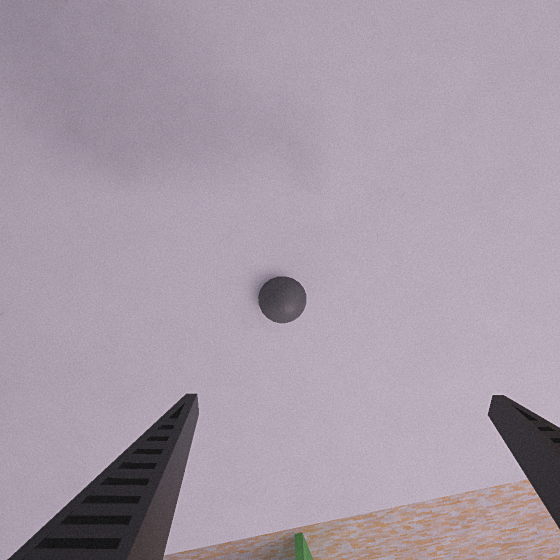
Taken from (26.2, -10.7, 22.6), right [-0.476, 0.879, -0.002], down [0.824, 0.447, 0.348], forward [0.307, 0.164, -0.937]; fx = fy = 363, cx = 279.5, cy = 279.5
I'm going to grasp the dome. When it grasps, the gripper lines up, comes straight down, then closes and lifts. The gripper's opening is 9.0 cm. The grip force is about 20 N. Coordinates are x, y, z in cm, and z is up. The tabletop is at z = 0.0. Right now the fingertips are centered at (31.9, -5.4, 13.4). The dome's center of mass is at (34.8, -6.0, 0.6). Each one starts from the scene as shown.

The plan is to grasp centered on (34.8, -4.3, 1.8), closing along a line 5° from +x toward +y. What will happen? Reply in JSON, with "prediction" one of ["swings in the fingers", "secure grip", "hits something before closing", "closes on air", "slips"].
{"prediction": "closes on air"}

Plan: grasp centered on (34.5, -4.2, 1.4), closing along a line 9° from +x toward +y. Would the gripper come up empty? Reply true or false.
true
